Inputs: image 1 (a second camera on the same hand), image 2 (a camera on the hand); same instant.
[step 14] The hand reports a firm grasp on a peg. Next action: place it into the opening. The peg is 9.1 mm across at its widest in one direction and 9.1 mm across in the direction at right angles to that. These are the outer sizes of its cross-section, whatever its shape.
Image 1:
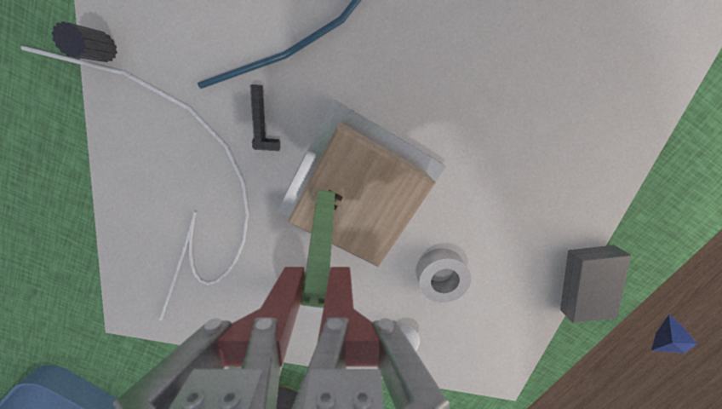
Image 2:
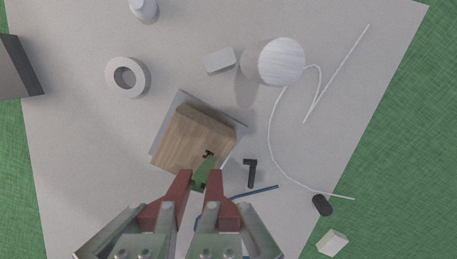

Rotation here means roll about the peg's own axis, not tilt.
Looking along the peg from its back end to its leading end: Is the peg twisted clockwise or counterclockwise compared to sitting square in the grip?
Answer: Clockwise

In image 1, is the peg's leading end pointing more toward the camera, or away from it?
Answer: Away

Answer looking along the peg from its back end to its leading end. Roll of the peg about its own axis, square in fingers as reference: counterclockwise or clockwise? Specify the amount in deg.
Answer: Clockwise, 16°

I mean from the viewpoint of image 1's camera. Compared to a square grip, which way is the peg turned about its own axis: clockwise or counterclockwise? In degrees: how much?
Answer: Clockwise, 16°

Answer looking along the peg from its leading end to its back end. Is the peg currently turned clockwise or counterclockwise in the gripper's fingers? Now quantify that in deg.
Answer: Counterclockwise, 16°
